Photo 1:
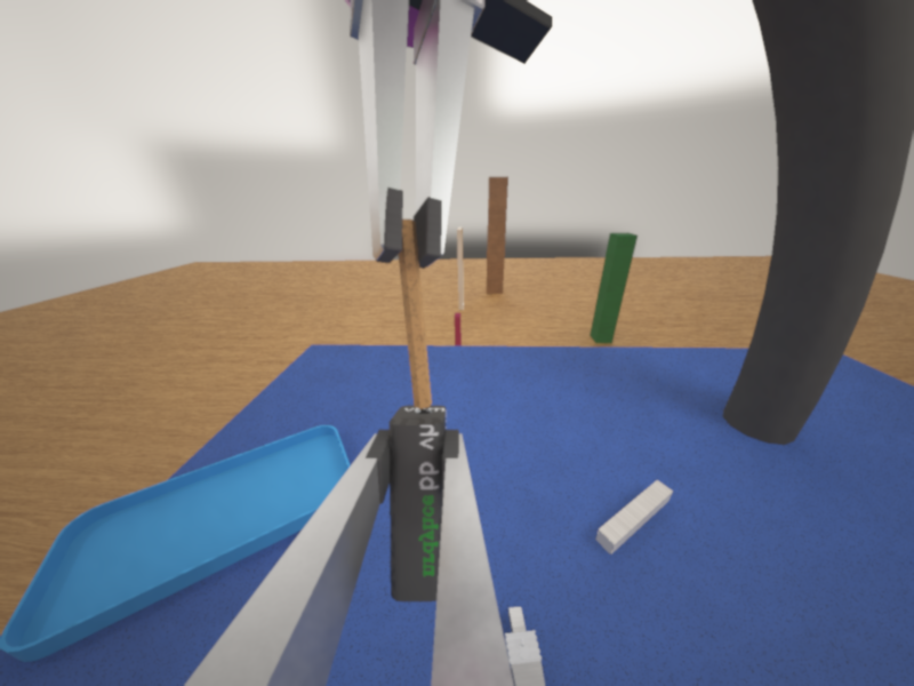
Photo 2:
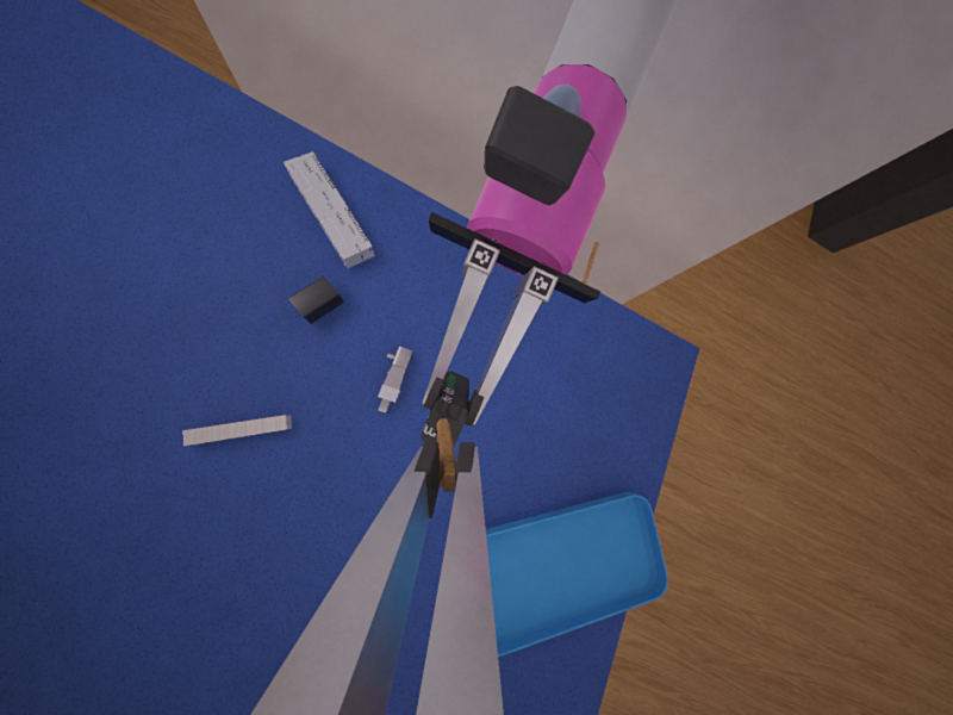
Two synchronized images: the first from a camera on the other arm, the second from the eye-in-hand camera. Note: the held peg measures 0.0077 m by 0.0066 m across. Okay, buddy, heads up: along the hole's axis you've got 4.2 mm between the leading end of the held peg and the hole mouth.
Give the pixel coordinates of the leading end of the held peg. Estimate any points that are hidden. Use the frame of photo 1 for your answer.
(423,405)

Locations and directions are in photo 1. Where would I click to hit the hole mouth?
(424,411)

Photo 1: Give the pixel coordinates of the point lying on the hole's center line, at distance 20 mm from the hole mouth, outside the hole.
(423,366)

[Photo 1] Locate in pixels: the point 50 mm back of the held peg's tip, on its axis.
(411,286)

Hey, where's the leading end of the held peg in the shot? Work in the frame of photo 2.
(443,424)

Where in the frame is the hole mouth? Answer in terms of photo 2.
(440,430)

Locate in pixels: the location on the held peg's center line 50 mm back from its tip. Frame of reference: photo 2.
(446,457)

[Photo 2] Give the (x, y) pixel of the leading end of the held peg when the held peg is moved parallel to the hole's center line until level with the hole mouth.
(443,421)

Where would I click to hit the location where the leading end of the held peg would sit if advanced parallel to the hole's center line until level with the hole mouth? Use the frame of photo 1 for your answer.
(423,415)

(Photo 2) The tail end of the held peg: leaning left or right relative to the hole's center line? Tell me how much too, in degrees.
Right, 6 deg

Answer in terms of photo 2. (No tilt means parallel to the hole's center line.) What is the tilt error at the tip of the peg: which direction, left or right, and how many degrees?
Left, 6°

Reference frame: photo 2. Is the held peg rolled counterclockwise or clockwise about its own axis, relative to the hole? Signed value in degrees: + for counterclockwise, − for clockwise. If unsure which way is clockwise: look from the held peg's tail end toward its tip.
19

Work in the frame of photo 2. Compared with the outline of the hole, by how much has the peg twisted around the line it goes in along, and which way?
Anticlockwise, 19°.

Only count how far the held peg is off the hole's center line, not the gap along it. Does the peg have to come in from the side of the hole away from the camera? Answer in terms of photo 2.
No

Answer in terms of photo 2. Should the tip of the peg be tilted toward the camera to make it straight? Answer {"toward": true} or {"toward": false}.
{"toward": true}

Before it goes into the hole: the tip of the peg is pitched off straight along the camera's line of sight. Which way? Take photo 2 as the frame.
Away from the lens
